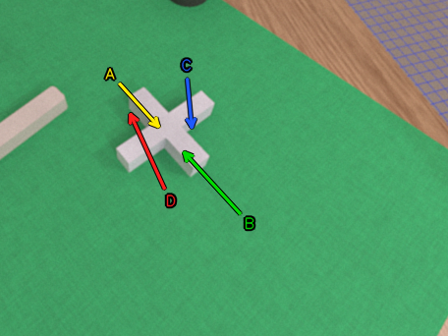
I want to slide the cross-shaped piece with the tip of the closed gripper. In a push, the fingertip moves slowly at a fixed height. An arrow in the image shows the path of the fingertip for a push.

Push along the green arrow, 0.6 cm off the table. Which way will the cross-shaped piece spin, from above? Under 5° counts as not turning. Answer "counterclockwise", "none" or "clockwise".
none
